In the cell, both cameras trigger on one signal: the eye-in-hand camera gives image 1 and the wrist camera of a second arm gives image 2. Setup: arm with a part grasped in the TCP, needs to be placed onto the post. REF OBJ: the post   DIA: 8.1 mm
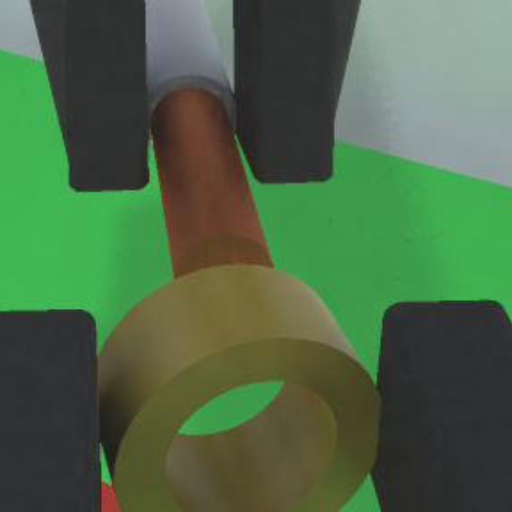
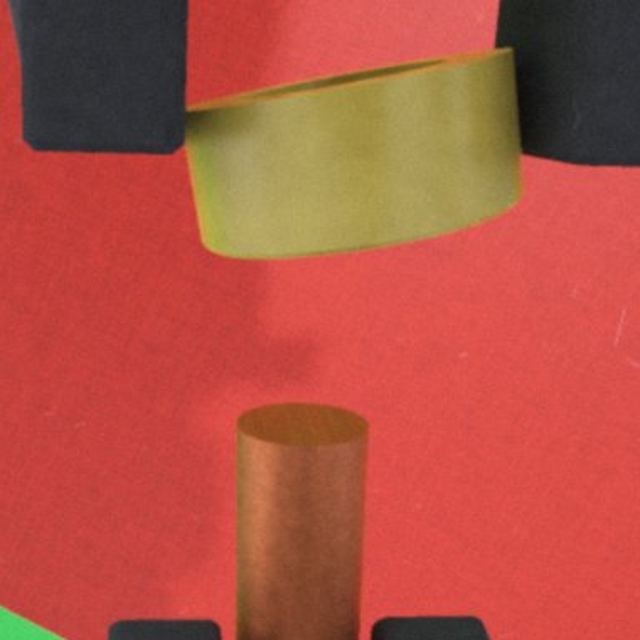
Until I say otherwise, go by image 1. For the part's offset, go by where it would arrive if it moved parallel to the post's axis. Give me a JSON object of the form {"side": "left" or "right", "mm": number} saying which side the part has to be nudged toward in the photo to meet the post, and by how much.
{"side": "right", "mm": 2.1}
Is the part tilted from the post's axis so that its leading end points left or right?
left
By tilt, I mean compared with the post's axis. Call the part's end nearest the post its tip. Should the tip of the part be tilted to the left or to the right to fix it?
The tip should be tilted to the right.
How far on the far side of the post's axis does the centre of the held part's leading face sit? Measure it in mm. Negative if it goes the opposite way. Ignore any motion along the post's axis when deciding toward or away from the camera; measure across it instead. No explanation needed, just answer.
-2.8
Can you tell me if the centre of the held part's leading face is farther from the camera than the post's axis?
no
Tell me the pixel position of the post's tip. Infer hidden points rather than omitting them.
[224, 276]
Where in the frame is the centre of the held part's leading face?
[215, 369]
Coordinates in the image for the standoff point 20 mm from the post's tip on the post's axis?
[270, 481]
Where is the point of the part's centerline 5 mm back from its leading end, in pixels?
[238, 424]
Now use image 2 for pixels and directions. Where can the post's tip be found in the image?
[302, 423]
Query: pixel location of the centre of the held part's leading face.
[358, 219]
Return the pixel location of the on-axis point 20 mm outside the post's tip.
[310, 83]
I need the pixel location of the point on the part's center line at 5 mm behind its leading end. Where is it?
[346, 127]
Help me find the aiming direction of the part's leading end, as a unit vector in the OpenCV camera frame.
[0.18, 0.94, 0.30]
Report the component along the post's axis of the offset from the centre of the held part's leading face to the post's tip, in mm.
12.8 mm
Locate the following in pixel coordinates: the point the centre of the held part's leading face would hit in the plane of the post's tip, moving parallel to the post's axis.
[349, 435]
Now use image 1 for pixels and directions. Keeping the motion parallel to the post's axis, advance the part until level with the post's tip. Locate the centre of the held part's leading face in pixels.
[193, 253]
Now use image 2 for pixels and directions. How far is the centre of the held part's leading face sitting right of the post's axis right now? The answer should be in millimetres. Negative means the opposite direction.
+2.9
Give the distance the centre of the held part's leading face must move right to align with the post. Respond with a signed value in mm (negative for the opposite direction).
-2.9
